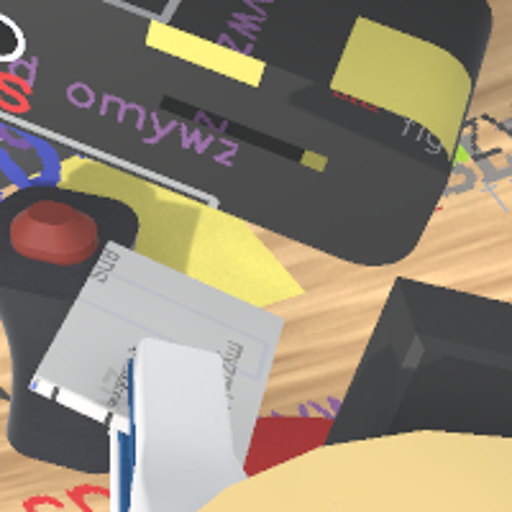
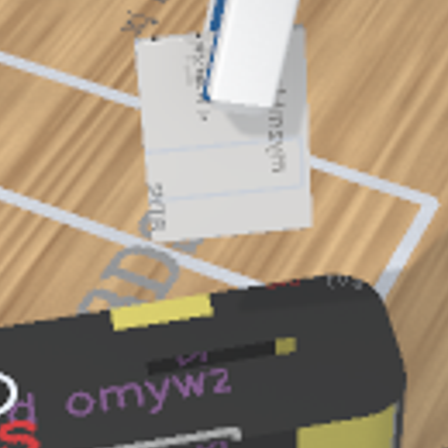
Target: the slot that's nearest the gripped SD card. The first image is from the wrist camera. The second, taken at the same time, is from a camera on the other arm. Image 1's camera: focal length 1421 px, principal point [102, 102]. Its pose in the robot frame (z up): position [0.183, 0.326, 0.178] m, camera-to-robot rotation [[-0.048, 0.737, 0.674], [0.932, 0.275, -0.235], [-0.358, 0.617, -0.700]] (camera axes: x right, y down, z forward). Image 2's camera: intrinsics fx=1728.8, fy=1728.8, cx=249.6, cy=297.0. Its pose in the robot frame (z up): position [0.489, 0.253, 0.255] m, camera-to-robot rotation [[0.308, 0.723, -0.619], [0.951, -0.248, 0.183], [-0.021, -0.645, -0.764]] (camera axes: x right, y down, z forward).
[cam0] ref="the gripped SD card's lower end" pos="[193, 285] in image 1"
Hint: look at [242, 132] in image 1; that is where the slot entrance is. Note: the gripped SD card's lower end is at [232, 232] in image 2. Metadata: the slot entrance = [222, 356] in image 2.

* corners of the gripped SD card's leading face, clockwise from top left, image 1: [109, 239], [284, 318], [278, 331], [104, 253]
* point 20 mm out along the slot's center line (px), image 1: [197, 229]
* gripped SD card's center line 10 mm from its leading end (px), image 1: [177, 325]
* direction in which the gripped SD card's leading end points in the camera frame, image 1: [0.26, -0.36, 0.90]
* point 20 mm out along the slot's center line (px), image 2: [218, 275]
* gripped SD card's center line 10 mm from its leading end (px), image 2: [228, 173]
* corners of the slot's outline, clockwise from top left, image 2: [146, 361], [295, 337], [298, 350], [148, 375]
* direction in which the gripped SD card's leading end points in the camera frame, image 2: [0.05, 0.86, 0.51]
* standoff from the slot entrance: 29 mm
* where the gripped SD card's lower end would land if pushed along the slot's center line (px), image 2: [237, 353]
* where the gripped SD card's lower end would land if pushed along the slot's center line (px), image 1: [258, 138]
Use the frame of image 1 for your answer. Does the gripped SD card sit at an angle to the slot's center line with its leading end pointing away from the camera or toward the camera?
away
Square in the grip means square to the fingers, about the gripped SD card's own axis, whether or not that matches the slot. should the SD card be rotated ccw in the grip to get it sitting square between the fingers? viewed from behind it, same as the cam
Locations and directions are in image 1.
yes
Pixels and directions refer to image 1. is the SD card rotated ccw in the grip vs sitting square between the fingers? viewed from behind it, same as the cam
no
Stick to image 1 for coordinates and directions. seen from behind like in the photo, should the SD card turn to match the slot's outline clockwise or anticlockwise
anticlockwise
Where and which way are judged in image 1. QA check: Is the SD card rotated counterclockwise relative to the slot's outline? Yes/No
No
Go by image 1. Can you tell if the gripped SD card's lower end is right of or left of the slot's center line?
right
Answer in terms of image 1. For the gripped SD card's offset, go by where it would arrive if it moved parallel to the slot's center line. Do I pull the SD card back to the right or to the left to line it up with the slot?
left
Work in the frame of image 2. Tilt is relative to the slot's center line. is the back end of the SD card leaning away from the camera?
yes
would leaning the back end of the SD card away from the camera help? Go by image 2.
no
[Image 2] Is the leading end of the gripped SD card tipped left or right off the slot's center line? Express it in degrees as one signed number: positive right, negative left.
+1
